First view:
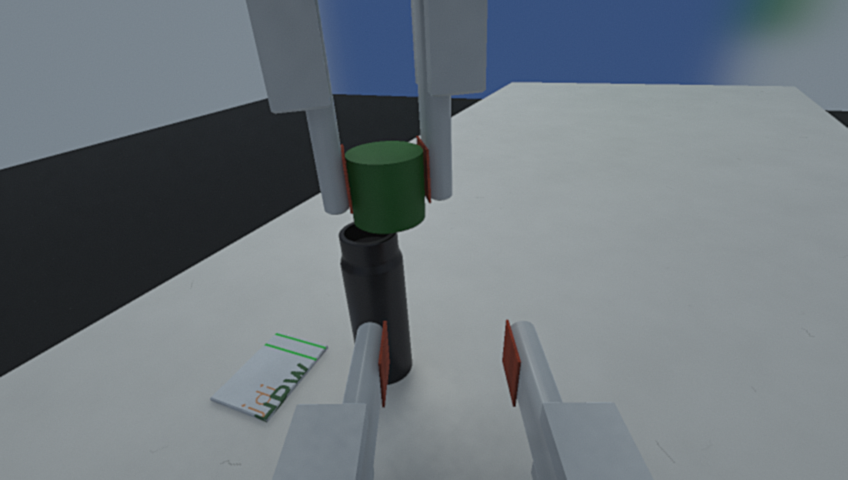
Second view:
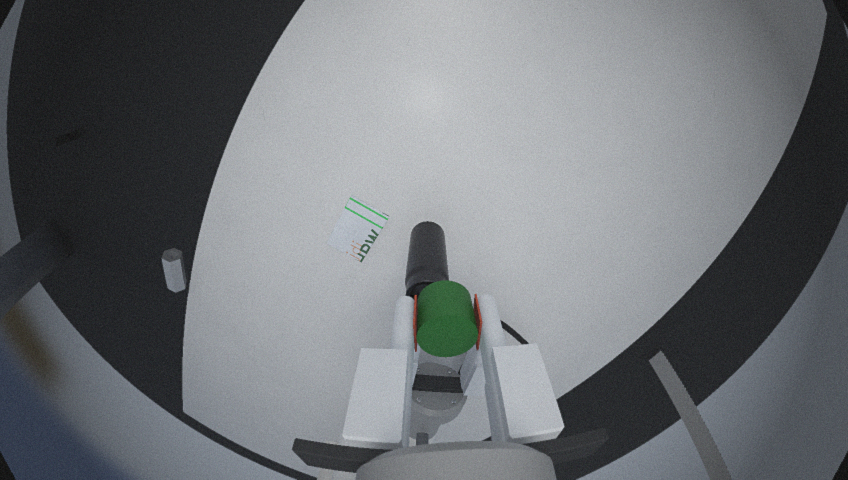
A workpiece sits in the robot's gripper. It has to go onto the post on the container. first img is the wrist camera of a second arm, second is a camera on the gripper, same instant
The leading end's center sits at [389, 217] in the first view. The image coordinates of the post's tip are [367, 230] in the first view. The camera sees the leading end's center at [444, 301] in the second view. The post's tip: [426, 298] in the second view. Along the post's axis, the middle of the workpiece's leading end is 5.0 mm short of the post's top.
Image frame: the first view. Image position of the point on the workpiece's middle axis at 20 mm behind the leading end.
[386, 175]
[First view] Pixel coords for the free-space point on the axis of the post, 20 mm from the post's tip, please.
[362, 190]
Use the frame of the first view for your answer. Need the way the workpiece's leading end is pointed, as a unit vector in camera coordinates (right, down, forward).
[0.05, 0.87, 0.49]
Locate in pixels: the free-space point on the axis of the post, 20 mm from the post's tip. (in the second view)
[426, 319]
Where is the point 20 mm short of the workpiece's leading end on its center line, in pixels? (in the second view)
[446, 324]
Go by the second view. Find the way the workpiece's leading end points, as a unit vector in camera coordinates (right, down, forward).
[0.00, -0.46, 0.89]
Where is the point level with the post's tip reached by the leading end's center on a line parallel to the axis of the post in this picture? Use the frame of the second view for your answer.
[444, 296]
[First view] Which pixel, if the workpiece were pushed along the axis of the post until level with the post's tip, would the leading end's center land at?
[390, 226]
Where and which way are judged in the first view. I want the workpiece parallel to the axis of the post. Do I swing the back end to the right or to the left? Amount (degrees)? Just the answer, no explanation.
Left, 1°
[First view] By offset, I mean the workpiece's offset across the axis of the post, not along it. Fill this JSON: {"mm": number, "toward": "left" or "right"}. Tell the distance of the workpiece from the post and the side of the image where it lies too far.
{"mm": 10.7, "toward": "right"}
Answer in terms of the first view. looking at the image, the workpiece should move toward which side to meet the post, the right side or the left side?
the left side
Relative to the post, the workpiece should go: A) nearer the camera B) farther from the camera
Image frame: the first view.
A
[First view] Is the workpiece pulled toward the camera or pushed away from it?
pushed
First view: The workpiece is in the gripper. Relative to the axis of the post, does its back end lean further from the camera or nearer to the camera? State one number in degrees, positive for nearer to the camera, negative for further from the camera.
0
